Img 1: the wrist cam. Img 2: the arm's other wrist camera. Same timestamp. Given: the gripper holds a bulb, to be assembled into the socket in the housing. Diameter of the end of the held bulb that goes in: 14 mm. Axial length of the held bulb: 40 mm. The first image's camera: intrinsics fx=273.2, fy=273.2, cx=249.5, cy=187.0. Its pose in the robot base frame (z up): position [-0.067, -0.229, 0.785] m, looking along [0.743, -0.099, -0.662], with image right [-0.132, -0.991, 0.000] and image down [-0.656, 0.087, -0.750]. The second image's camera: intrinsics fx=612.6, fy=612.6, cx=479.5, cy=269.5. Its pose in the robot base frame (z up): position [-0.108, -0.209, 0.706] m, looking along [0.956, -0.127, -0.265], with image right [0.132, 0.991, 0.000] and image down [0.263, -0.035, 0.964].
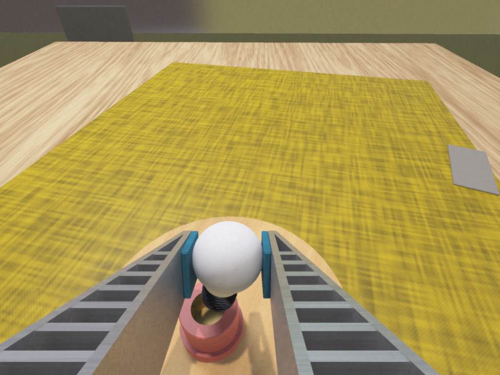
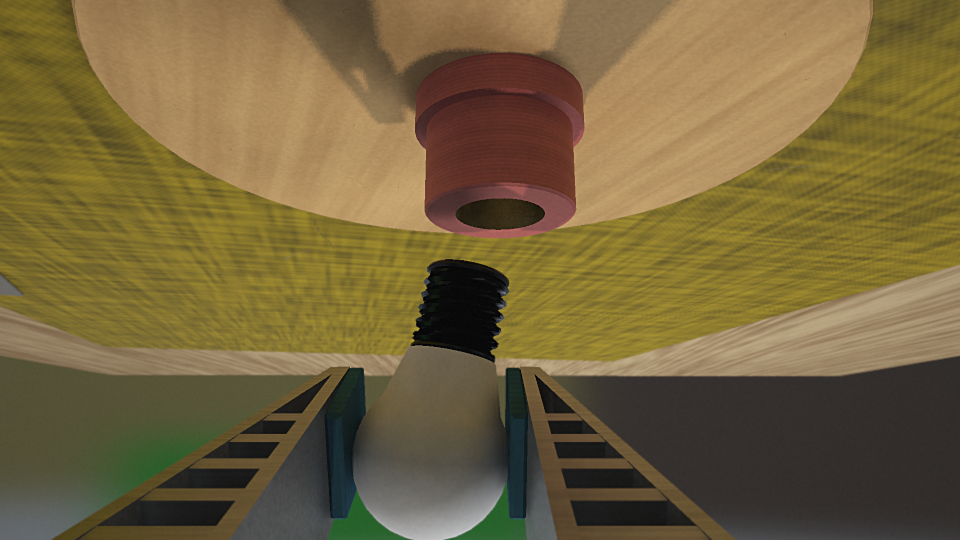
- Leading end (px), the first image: [218, 295]
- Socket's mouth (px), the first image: [208, 307]
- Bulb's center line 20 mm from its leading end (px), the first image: [224, 270]
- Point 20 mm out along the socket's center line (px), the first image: [203, 282]
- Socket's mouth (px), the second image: [500, 215]
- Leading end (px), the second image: [469, 273]
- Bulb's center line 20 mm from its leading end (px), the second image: [444, 395]
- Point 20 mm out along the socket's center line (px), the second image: [501, 333]
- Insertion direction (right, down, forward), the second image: [0.00, -0.96, 0.27]
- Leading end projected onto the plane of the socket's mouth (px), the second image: [469, 215]
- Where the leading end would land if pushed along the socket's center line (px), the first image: [220, 306]

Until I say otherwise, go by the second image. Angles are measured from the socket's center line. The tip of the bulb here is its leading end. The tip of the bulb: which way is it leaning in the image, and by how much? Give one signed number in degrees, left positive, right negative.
-10.8°

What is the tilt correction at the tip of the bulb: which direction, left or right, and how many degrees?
Left, 10.8°

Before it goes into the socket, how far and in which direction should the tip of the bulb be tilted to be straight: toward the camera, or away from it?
2.5° toward the camera

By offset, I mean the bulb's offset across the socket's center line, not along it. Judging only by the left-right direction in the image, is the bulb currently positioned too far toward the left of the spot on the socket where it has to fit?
Yes

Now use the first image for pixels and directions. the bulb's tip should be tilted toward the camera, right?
yes

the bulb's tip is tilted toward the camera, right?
no

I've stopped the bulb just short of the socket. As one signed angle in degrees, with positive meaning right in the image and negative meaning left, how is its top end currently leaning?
9.7°

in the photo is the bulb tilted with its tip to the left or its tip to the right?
left
